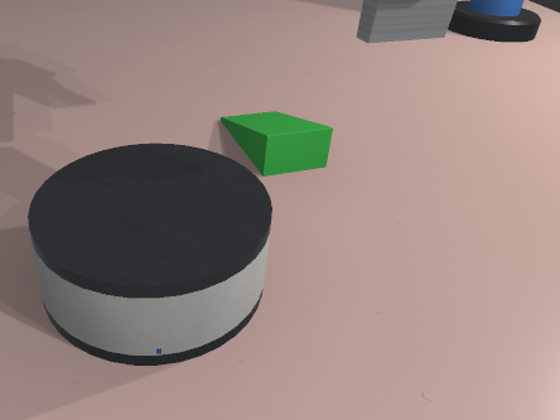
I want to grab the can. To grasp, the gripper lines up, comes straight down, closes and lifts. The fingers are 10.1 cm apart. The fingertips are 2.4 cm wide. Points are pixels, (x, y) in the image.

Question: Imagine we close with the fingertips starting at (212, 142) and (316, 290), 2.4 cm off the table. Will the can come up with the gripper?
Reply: No.
